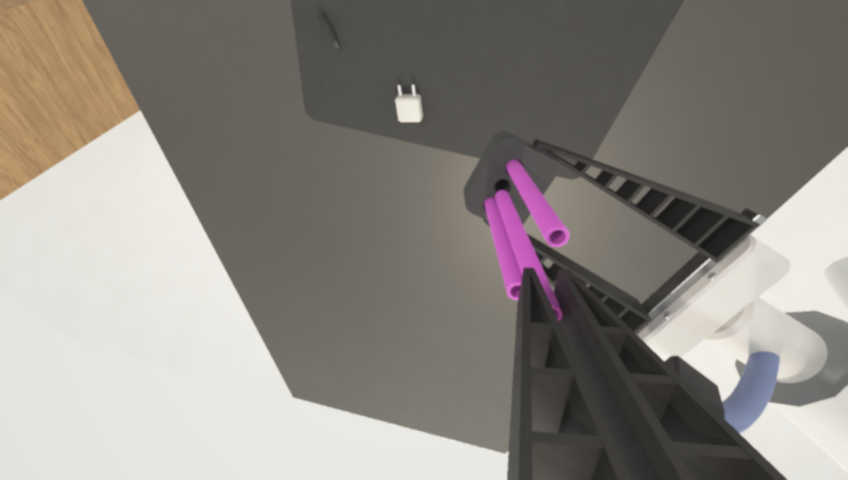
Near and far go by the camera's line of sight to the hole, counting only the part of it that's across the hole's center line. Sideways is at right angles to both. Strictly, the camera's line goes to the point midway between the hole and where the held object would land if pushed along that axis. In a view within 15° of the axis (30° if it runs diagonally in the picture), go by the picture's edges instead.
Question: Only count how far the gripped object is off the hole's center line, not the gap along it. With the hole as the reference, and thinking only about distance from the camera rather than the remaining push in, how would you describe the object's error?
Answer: Further from the camera than the target

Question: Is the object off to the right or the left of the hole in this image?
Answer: The left

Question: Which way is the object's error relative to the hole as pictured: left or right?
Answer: Left
